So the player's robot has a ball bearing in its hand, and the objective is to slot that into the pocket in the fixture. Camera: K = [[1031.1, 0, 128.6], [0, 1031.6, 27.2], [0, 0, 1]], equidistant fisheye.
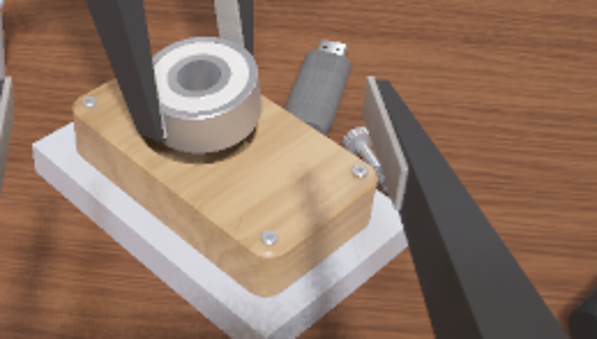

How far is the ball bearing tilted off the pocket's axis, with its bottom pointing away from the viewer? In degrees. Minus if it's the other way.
5

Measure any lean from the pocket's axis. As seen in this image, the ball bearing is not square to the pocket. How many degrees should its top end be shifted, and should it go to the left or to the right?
7 degrees, to the right

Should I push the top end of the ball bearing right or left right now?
Right
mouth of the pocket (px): [197, 122]
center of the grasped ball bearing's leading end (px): [204, 110]
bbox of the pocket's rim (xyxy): [139, 86, 255, 162]
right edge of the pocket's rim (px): [256, 123]
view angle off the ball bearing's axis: 45°
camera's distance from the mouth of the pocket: 29.5 cm
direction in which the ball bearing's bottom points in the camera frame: [0.16, 0.75, 0.64]
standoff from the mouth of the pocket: 3 mm
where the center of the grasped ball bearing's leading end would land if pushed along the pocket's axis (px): [204, 117]
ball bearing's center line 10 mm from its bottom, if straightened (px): [205, 83]
